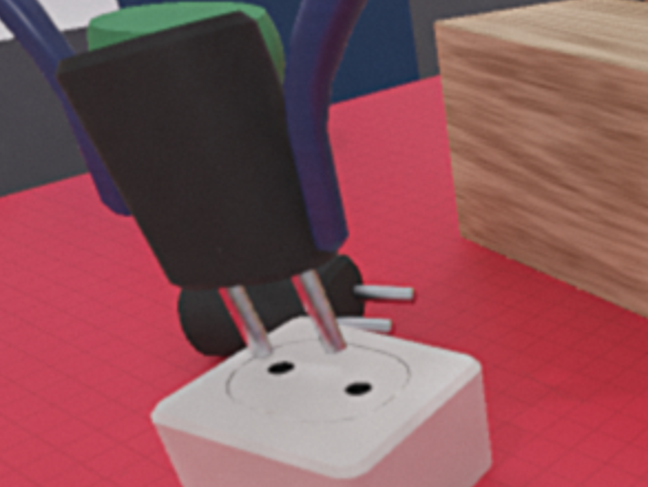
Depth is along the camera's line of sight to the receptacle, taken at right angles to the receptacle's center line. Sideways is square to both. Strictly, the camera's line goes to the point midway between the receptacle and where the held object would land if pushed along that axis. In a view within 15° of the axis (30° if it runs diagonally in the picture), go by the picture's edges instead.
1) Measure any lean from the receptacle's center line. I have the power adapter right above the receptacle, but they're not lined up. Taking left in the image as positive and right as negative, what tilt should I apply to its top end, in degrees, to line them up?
-9°
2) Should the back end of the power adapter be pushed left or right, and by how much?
Right, 9°
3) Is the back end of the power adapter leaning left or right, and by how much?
Left, 9°
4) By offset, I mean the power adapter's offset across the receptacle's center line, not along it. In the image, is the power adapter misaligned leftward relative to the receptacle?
Yes
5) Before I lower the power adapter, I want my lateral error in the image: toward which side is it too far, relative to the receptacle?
The left.
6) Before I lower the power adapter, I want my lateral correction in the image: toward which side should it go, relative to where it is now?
The right.
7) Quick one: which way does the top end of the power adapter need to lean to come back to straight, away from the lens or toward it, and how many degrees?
Toward the lens, 9°
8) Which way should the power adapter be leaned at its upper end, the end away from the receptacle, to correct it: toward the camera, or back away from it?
Toward the camera
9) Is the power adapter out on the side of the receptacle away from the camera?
Yes
